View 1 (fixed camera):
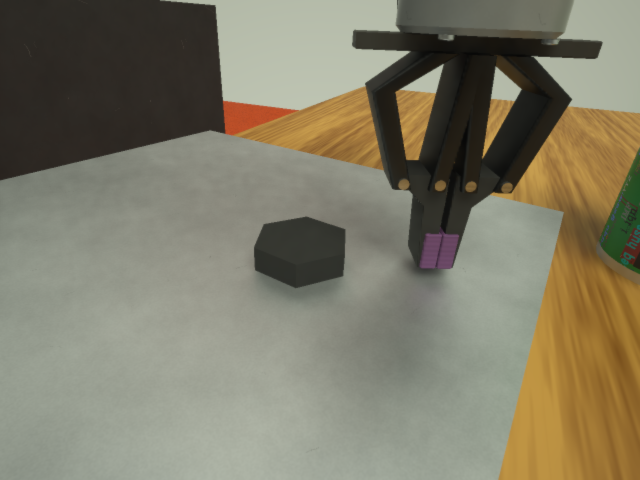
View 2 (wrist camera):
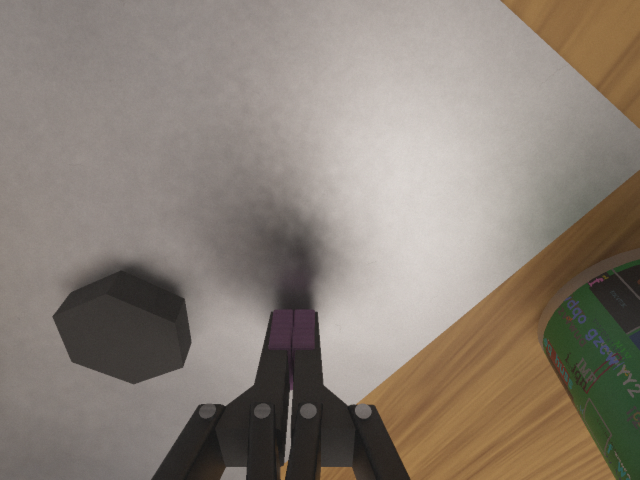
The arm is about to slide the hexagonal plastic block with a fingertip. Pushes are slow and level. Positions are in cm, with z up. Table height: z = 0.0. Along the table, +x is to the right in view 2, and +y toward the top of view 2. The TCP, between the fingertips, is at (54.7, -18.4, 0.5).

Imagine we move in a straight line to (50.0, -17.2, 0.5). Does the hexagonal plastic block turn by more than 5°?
Yes.
